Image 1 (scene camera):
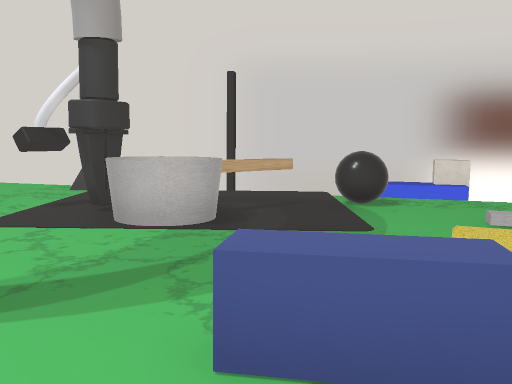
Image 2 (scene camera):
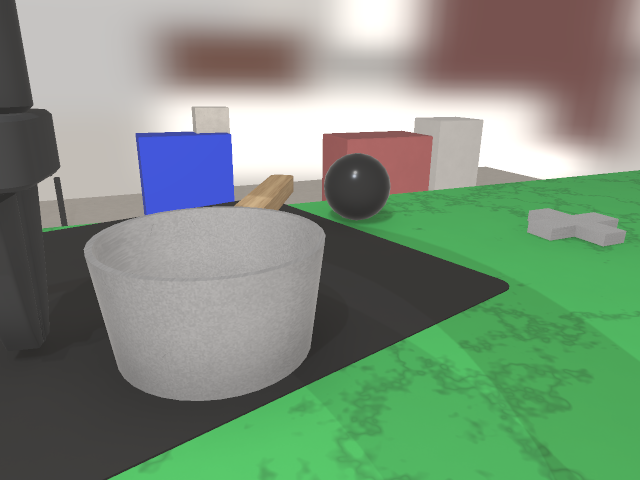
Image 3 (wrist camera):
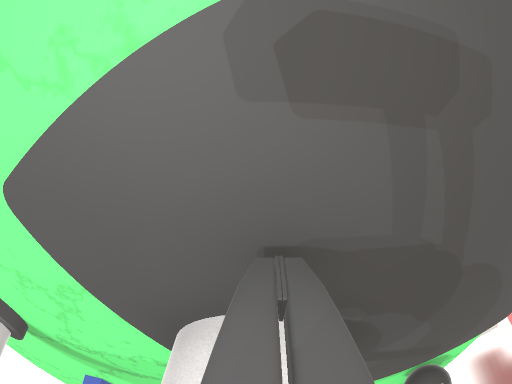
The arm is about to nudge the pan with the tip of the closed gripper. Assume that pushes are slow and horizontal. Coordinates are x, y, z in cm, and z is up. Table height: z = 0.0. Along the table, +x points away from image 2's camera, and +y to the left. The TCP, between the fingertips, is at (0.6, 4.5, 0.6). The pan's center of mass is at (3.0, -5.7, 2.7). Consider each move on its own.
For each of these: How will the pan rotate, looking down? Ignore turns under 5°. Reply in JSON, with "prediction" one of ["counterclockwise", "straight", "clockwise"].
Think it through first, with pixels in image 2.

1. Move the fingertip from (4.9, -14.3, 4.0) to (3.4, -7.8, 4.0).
Center of mass: (220, 292)
Path: (364, 262) to (255, 270)
Looking along the push, its line passes 0.1 cm left of the center of mass.
That leaves almost no lever to turn it.
Answer: {"prediction": "straight"}

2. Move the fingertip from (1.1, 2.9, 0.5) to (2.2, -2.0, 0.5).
Center of mass: (220, 292)
Path: (63, 340) to (157, 331)
Looking along the push, its line passes 0.1 cm left of the center of mass.
That leaves almost no lever to turn it.
Answer: {"prediction": "straight"}

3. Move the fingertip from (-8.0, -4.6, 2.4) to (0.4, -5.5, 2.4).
Center of mass: (220, 292)
Path: (132, 423) to (207, 316)
The line of the push goes through the center of mass.
That leaves almost no lever to turn it.
Answer: {"prediction": "straight"}

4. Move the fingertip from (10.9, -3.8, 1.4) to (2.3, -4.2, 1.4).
Center of mass: (220, 292)
Path: (216, 262) to (193, 316)
Looking along the push, its line passes 1.5 cm right of the center of mass.
Pushing on the right turns it counterclockwise.
Answer: {"prediction": "counterclockwise"}

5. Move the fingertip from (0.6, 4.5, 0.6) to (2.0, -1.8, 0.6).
Center of mass: (220, 292)
Path: (29, 343) to (152, 331)
The line of the push goes through the center of mass.
That leaves almost no lever to turn it.
Answer: {"prediction": "straight"}
